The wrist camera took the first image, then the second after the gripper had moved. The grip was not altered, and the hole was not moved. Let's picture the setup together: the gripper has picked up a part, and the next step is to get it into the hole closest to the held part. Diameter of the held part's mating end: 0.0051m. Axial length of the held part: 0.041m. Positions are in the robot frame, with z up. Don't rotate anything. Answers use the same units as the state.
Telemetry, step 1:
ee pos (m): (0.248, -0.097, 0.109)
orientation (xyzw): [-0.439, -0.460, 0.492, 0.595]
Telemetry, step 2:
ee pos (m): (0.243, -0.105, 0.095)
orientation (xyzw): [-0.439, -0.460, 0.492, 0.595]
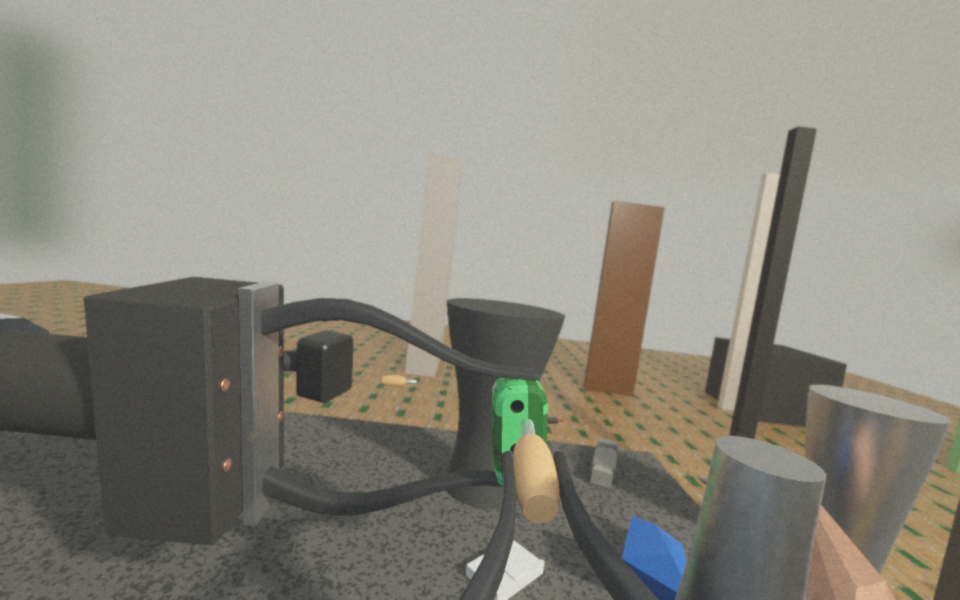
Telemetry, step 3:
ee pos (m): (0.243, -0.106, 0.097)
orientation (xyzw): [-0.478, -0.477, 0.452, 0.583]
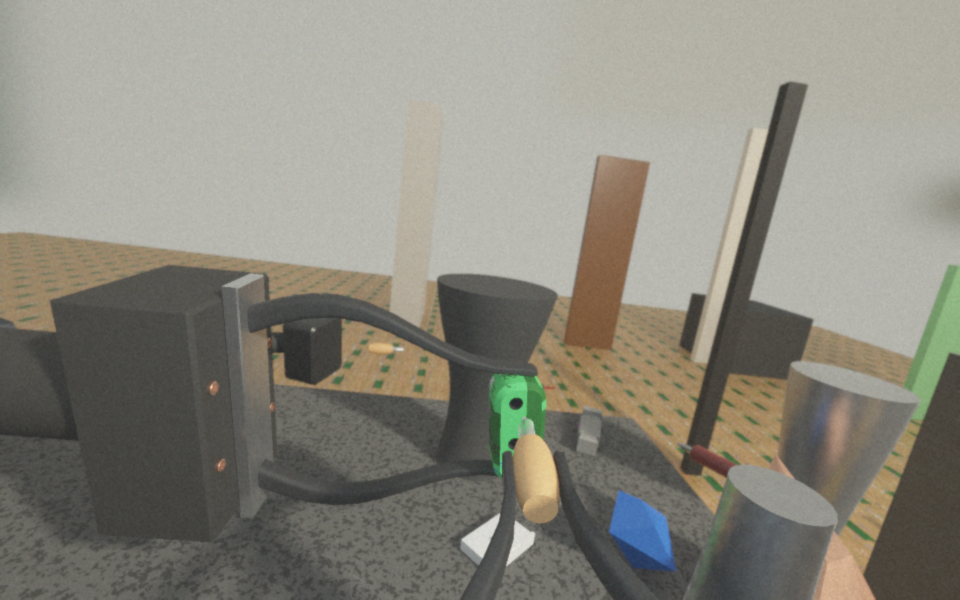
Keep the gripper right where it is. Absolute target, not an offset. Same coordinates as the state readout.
(0.243, -0.106, 0.097)

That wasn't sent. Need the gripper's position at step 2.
(0.243, -0.105, 0.095)

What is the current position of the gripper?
(0.243, -0.106, 0.097)

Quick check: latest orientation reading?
[-0.478, -0.477, 0.452, 0.583]
